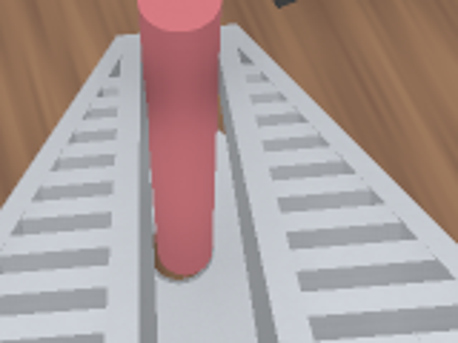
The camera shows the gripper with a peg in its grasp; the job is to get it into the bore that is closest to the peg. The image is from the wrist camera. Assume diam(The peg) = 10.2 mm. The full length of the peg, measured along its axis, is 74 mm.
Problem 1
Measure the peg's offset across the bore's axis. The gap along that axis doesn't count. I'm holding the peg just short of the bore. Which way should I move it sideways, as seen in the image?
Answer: Left.
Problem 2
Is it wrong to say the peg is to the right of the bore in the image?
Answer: No
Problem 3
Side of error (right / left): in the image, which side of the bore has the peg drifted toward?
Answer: Right
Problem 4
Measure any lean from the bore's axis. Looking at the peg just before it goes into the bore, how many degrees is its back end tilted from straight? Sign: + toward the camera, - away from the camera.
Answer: -6°
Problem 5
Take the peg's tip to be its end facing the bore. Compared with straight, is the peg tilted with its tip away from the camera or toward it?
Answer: It's tilted with its tip toward the camera.
